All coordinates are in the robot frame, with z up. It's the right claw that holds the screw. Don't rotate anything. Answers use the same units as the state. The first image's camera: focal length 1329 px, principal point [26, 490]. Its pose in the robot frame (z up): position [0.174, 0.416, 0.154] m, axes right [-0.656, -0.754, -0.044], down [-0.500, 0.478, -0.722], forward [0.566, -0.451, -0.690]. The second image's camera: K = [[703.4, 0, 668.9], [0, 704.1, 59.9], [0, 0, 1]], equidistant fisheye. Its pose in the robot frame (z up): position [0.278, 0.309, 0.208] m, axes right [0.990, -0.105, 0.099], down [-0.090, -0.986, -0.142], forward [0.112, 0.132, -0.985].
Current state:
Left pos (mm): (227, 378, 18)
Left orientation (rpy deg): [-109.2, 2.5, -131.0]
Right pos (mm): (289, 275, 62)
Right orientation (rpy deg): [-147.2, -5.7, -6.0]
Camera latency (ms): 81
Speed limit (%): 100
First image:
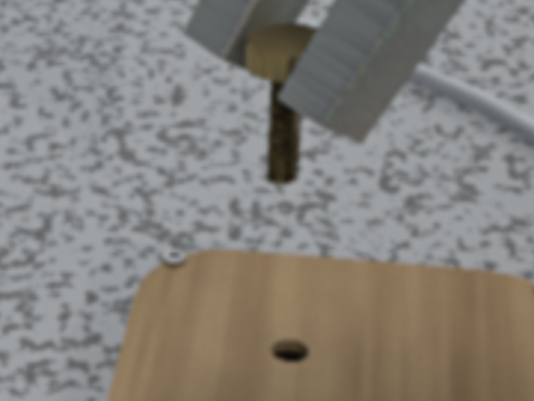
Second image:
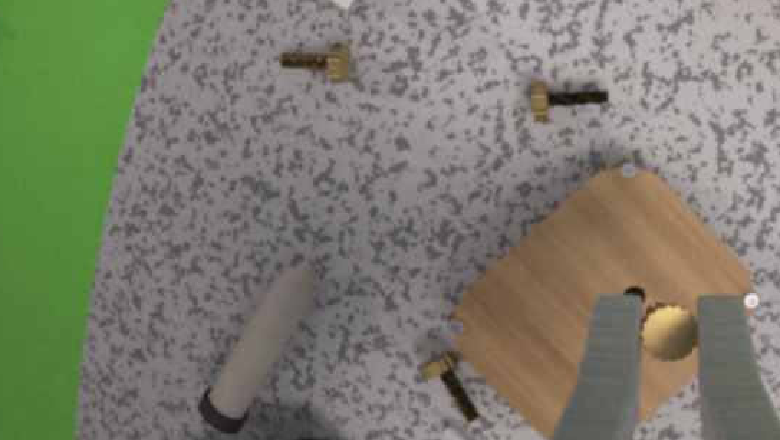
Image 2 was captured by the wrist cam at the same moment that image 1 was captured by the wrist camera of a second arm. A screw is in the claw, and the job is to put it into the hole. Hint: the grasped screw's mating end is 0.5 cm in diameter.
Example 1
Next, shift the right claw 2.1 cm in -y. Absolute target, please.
(289, 254, 62)
